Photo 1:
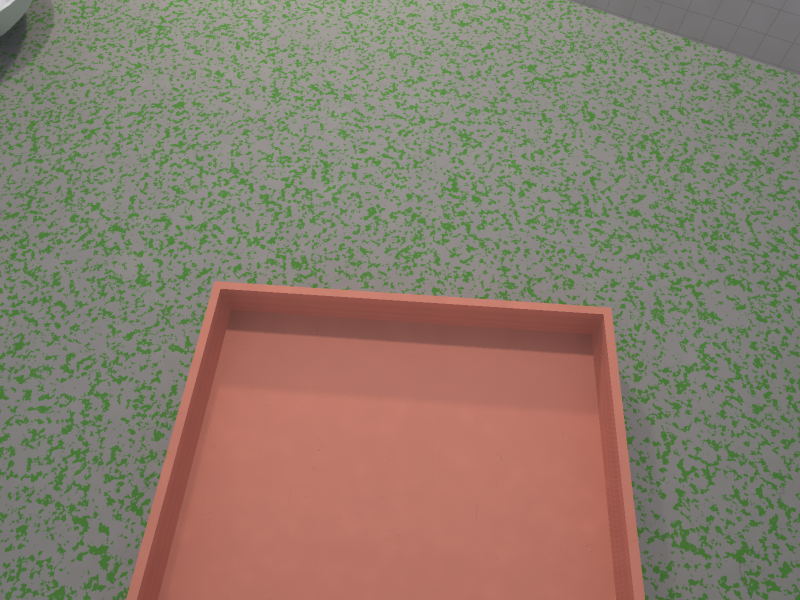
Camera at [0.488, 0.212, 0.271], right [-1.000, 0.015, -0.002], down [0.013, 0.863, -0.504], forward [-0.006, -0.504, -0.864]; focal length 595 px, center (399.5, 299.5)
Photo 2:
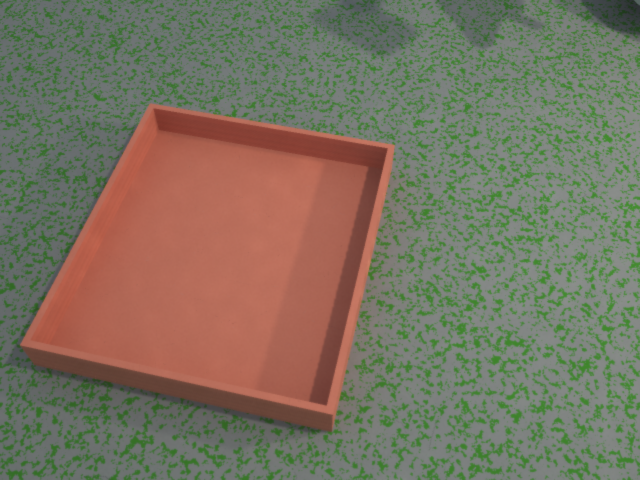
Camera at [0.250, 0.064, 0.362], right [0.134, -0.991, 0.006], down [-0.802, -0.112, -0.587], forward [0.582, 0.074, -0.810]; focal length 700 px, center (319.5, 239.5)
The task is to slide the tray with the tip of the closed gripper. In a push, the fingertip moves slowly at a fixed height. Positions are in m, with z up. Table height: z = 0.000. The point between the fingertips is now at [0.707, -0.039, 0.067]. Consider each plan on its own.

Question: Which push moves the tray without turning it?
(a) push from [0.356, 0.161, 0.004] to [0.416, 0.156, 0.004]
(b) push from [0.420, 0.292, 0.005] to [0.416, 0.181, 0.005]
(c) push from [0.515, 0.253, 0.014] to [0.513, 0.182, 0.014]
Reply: (a)

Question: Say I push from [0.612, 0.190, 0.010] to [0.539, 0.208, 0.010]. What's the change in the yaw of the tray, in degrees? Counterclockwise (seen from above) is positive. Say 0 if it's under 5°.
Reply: 17
